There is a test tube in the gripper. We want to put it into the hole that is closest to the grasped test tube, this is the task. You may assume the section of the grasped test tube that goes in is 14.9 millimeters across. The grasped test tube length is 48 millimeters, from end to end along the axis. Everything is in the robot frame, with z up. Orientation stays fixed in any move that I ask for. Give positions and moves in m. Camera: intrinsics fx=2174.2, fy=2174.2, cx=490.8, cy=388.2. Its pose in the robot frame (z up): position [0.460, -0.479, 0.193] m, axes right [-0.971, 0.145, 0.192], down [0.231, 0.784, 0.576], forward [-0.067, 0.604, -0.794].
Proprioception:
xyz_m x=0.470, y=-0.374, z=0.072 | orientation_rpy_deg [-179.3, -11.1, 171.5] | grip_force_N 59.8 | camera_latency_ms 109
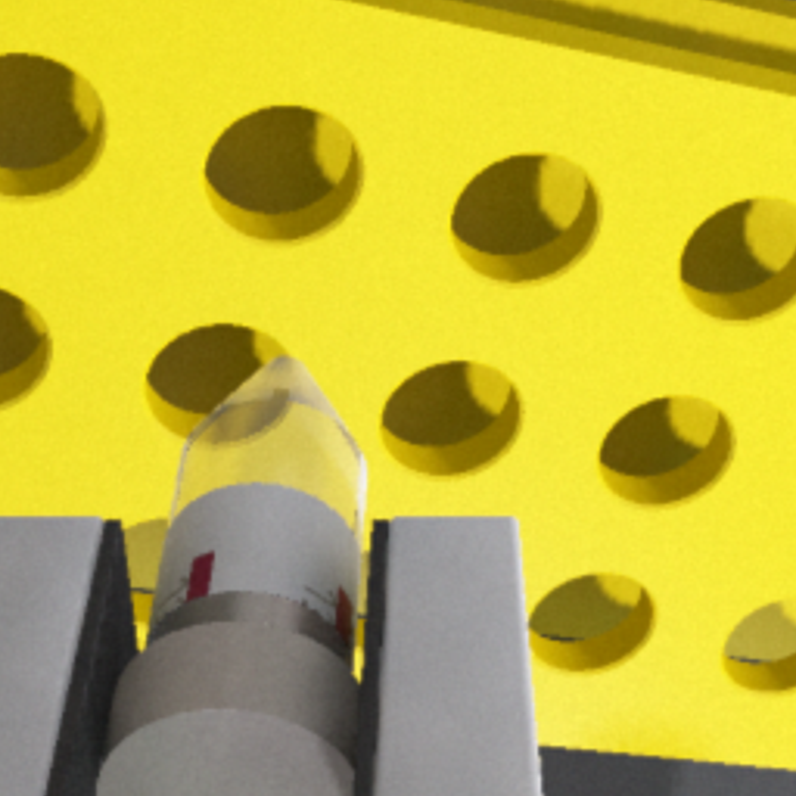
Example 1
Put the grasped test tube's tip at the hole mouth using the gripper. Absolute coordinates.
x=0.467, y=-0.370, z=0.034
